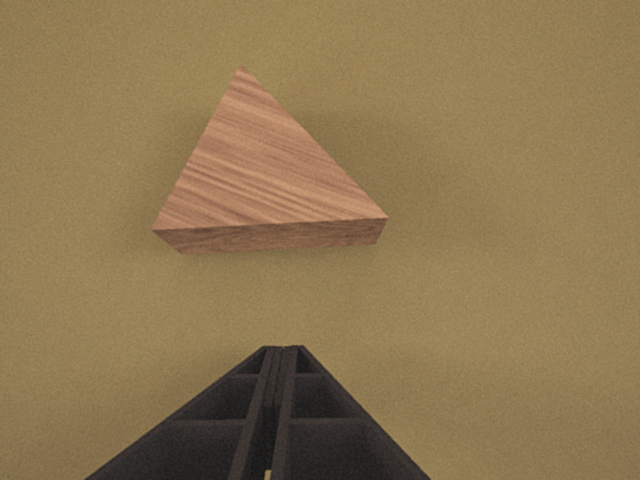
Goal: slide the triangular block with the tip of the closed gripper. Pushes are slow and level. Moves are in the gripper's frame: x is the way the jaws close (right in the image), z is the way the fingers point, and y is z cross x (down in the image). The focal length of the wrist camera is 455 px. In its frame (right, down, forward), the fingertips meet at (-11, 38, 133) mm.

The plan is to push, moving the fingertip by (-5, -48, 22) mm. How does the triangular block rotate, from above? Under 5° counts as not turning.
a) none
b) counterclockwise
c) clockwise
a
